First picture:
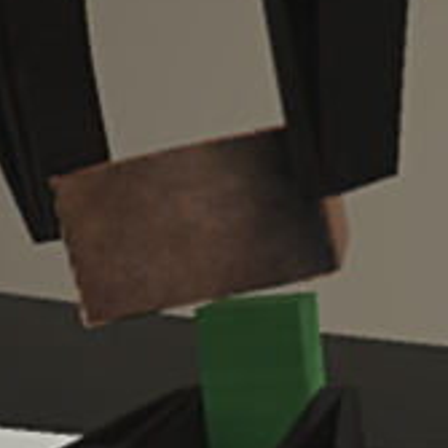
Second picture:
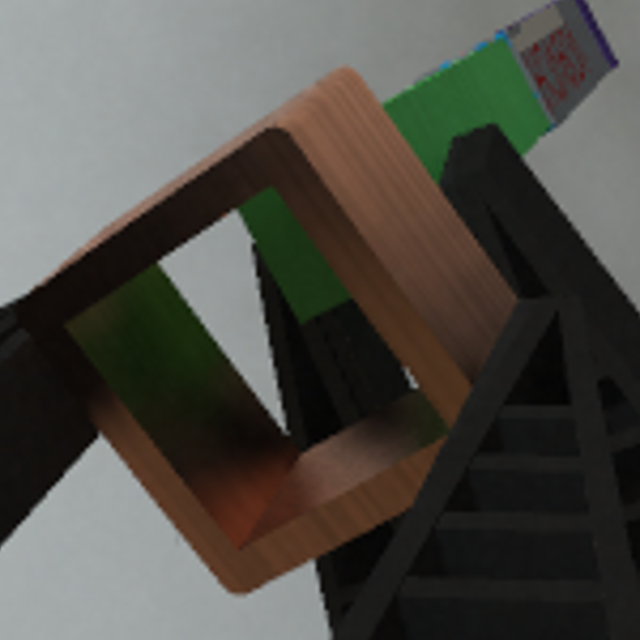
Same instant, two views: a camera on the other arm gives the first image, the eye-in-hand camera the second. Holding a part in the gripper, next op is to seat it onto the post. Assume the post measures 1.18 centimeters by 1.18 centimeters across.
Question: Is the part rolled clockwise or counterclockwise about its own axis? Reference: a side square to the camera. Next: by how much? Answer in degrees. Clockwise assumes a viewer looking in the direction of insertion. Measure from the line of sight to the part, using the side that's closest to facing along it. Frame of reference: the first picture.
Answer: Clockwise, 11°

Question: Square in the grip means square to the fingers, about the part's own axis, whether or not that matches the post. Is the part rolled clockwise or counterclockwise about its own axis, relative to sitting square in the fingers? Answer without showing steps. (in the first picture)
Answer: Counterclockwise

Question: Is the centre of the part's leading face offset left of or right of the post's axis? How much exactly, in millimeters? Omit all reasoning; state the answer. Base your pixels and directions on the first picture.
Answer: Left, 3.0 mm

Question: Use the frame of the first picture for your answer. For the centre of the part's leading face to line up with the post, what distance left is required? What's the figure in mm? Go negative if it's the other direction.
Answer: -3.0

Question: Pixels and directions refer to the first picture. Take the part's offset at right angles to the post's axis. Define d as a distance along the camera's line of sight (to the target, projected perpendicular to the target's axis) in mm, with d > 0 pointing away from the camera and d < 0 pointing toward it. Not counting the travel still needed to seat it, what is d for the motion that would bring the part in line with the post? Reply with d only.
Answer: 3.6

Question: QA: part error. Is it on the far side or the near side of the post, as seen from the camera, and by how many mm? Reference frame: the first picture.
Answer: Near side, 3.6 mm

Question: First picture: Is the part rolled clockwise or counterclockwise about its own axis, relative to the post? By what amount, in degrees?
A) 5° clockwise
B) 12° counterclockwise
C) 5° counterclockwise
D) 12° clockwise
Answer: C

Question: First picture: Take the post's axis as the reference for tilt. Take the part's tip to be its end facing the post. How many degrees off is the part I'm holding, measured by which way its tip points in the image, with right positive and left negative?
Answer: 8°

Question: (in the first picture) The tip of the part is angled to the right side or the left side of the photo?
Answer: It is angled to the right side.

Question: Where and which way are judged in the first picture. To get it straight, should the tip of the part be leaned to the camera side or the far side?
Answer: Lean it 5° to the camera side.

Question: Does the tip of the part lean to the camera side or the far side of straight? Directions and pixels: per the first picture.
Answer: It leans to the far side, by 5°.
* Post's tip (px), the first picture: (257, 300)
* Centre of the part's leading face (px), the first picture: (228, 277)
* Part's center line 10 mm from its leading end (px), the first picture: (208, 187)
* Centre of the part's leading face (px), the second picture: (319, 294)
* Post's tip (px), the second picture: (324, 225)
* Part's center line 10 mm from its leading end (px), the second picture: (275, 349)
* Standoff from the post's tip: 3.0 mm
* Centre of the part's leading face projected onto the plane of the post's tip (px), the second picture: (330, 284)
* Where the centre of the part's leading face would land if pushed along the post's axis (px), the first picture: (231, 305)

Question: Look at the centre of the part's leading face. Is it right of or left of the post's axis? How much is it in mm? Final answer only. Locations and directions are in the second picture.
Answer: Right, 0.2 mm

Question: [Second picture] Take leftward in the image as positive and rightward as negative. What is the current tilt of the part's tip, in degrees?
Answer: -3°
